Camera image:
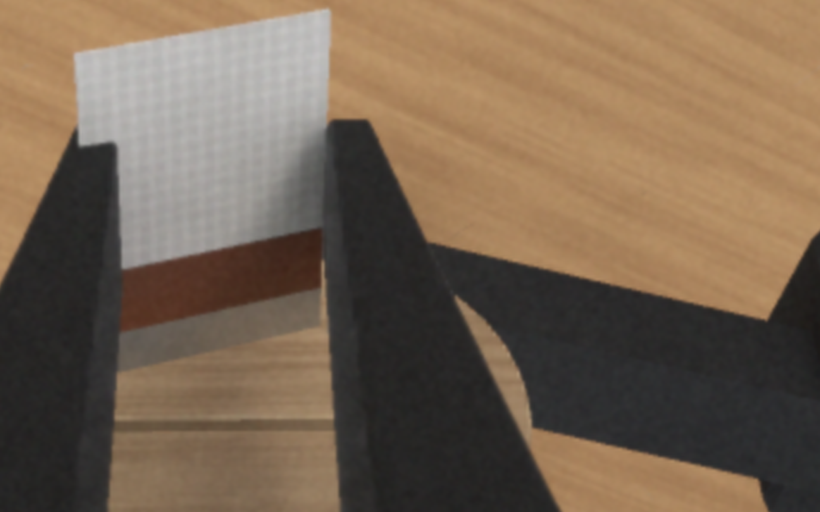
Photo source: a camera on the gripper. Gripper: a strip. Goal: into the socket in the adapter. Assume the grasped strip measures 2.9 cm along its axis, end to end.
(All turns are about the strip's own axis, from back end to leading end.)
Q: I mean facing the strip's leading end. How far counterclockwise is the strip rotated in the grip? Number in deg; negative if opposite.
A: -20

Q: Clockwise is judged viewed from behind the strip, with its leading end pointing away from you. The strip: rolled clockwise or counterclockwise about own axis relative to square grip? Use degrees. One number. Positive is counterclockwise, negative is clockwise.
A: 20

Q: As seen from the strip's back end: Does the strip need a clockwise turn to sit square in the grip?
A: Yes

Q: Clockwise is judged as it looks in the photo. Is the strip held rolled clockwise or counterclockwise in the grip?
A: Counterclockwise
